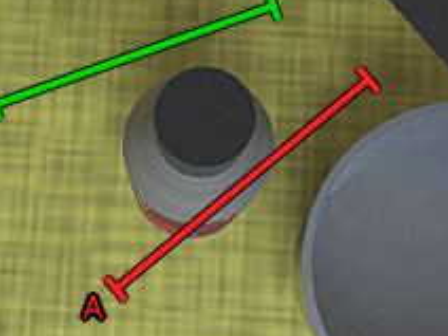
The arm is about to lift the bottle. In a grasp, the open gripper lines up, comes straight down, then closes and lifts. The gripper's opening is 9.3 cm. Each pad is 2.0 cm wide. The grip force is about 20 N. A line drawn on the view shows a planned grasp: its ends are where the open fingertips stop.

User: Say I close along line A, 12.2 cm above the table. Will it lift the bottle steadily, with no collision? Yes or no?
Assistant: No
